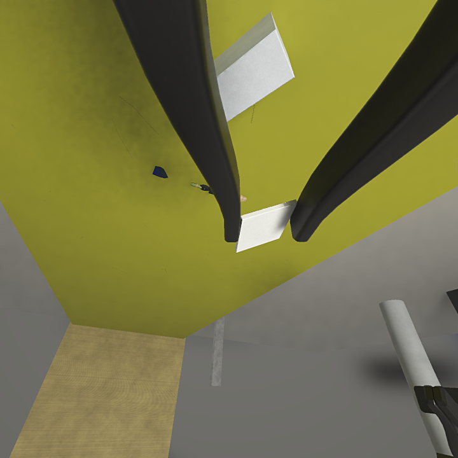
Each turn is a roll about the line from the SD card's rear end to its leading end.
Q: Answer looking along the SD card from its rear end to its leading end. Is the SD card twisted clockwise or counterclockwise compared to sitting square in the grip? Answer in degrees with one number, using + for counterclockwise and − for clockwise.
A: 20
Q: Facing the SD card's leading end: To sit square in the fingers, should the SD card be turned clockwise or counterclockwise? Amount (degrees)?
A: counterclockwise, 20°
